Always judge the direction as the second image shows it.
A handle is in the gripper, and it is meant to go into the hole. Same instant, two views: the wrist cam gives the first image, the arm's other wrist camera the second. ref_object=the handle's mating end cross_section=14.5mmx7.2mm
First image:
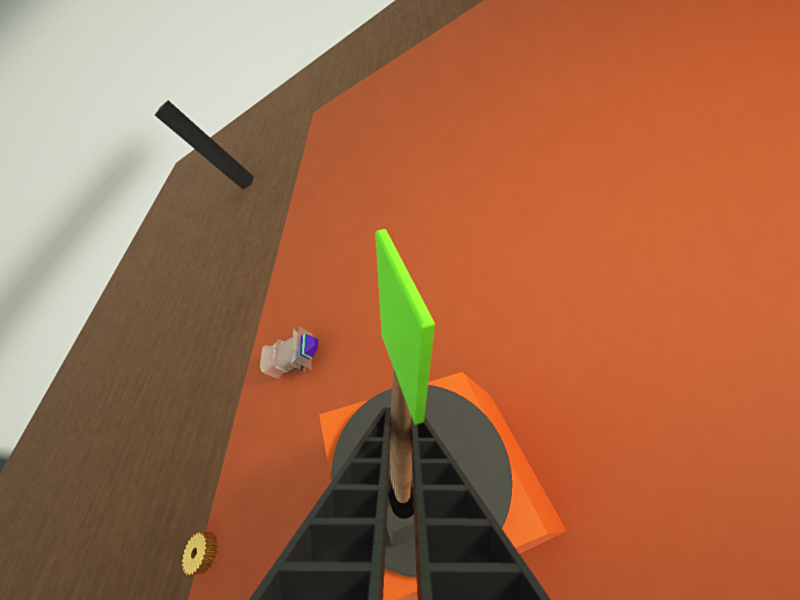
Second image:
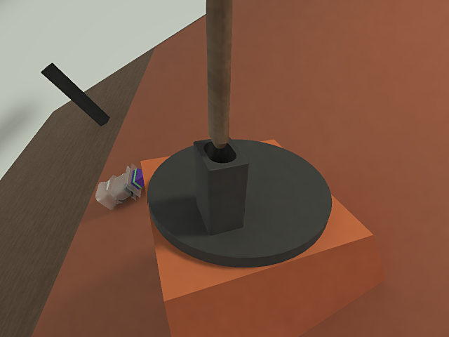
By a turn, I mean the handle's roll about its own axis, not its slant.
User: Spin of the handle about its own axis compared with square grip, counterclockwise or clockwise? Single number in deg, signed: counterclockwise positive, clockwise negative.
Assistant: 19
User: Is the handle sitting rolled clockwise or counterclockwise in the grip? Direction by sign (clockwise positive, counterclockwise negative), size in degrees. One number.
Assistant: -19
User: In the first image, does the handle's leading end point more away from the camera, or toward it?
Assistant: Away
